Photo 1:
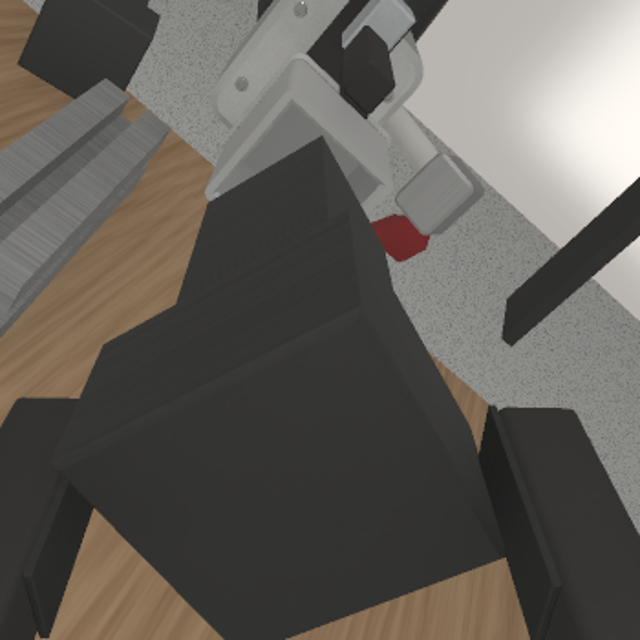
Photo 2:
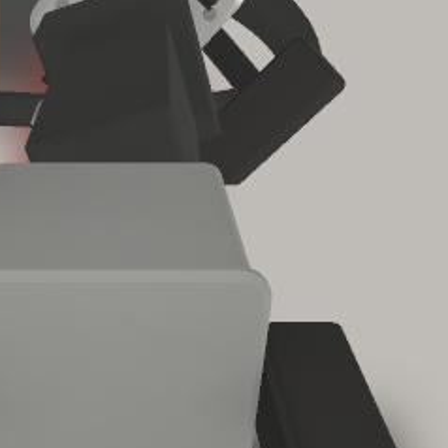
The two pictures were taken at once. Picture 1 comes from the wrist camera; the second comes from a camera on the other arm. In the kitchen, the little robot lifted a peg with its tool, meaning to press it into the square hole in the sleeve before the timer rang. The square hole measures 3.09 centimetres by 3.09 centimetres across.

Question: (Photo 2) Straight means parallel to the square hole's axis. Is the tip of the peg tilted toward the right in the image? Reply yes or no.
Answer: no
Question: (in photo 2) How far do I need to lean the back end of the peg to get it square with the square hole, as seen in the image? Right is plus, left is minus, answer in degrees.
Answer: -3°
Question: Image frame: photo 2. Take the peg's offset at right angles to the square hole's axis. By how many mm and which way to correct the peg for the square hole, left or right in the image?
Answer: 2.8 mm left
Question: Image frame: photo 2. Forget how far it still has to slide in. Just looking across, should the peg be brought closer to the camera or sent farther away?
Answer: closer
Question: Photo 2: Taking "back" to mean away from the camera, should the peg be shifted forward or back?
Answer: forward
